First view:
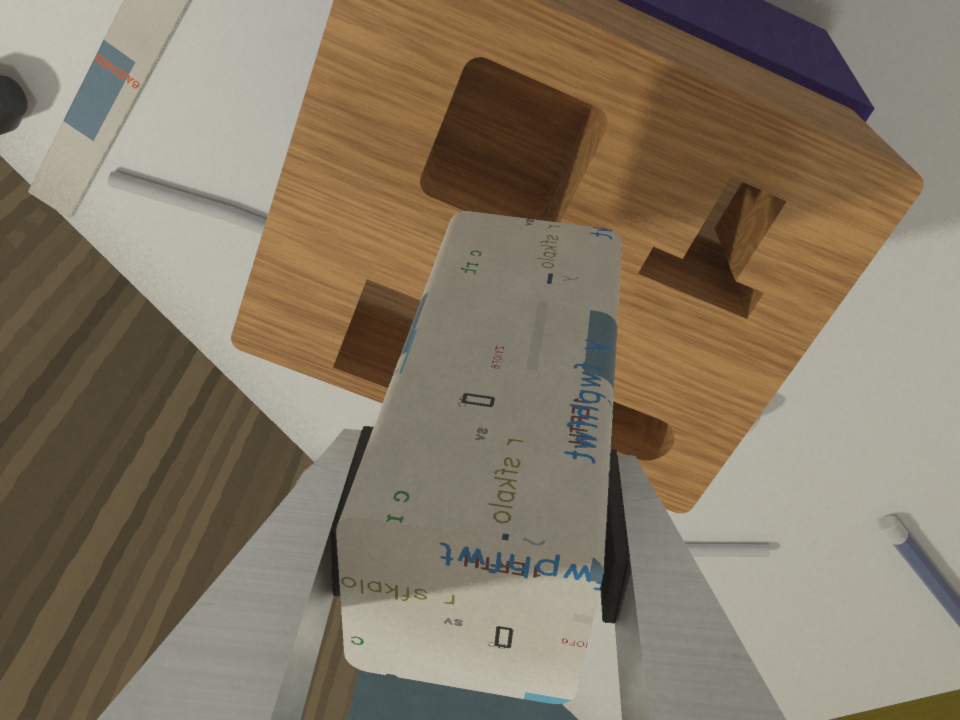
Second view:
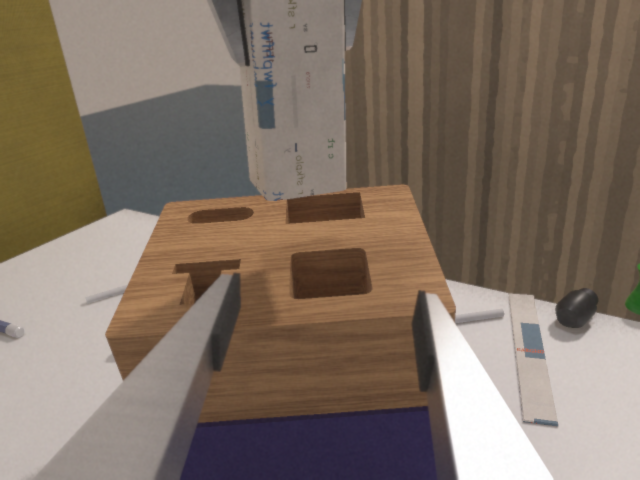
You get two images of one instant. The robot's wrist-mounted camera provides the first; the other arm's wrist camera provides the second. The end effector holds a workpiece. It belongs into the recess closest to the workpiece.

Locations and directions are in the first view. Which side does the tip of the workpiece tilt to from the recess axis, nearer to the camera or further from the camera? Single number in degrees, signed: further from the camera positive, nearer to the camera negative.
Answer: -7
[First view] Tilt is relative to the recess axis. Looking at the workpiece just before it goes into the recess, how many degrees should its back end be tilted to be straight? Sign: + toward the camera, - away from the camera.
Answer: +7°
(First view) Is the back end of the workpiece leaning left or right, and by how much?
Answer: Left, 5°
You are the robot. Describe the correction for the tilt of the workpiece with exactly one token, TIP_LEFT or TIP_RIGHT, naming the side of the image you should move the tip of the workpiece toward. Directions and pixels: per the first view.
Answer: TIP_LEFT
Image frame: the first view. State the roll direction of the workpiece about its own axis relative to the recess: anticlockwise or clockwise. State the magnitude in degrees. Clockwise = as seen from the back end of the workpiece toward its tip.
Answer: 18° anticlockwise
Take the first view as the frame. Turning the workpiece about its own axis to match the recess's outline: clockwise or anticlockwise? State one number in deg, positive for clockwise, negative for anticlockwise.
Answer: 18
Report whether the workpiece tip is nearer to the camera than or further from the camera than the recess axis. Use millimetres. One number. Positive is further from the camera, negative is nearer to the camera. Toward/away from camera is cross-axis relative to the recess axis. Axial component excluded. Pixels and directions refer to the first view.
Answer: 16
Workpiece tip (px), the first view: (528, 292)
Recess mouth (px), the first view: (511, 153)
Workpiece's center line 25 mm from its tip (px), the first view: (513, 368)
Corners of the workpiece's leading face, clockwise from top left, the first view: (450, 208), (625, 231), (600, 368), (444, 347)
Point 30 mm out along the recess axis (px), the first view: (506, 202)
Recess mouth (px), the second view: (329, 271)
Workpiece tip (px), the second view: (296, 183)
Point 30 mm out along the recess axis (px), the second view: (324, 212)
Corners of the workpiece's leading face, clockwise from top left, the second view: (248, 177), (320, 168), (348, 189), (267, 202)
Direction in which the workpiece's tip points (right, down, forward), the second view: [0.03, 0.91, 0.41]
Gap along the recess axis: 37 mm
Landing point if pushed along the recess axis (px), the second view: (304, 256)
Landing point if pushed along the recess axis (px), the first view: (531, 221)
